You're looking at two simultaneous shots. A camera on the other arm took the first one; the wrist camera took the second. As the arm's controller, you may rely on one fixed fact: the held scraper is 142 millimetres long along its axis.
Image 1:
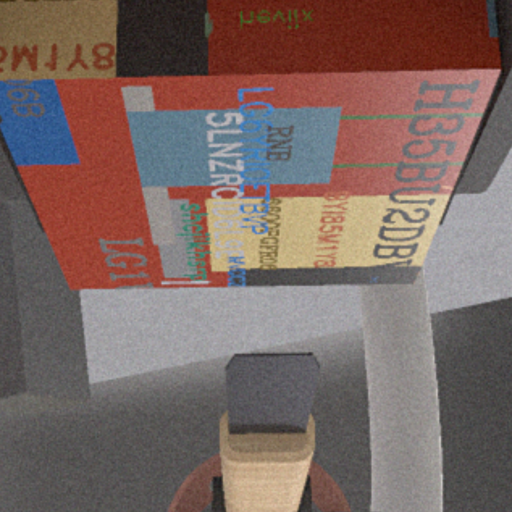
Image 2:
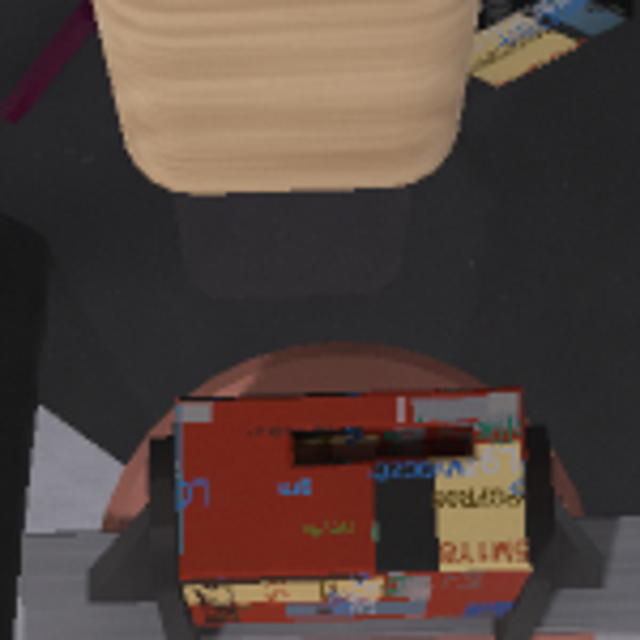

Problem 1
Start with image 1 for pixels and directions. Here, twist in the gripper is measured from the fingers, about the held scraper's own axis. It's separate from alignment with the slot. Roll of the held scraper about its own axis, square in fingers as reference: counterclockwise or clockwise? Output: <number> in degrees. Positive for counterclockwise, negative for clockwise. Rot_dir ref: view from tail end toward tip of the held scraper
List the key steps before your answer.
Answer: Across its tip, its midline runs from (235, 354) to (312, 353)
Square in the fingers, that would run from (235, 354) to (312, 353)
So it's rolled about 0°
Answer: 0
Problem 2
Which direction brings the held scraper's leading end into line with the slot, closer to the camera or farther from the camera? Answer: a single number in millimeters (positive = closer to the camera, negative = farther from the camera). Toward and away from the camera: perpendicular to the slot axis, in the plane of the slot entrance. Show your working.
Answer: Tip at (273, 354), slot at (208, 175)
Gap along the axis ≈ 67.9 mm
Pushed straight in, it lands at (288, 168)
Its miss has a component of 6.1 px farther from the camera
Scale that way ≈ 7.35 px/mm
Offset = 6.1 / 7.35 = 0.8 mm
Answer: 0.8
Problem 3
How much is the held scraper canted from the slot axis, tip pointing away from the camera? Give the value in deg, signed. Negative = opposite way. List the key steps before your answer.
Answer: Tip at (273, 354)
50 mm back along its center line: (267, 425)
If it were straight, that would be at (268, 424)
The difference has a component of 1.0 px closer to the camera
At about 4.1 px/mm, that's 1.0 / 4.1 = 0.2 mm
Its tail end leans asin(0.2 / 50) = 0° that way
Answer: 0
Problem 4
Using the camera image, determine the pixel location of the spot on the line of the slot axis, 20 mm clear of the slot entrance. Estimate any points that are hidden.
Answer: (214, 247)
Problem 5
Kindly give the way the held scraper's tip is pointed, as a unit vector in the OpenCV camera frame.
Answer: [-0.03, -0.29, -0.96]
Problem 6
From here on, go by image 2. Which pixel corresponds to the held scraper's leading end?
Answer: (294, 292)
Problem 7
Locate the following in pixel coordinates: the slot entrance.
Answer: (383, 442)
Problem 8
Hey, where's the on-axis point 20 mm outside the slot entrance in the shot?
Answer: (388, 406)
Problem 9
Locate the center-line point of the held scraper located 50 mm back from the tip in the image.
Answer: (290, 121)
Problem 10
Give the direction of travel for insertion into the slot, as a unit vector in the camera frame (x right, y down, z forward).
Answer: [0.03, 0.24, 0.97]
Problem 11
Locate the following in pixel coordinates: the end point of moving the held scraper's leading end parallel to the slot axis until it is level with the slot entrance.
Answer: (299, 439)
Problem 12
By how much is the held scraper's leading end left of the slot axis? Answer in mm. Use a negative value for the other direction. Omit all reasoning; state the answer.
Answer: 9.6
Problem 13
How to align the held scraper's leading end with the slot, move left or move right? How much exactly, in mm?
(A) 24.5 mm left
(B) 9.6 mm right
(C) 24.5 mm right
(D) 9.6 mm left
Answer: B
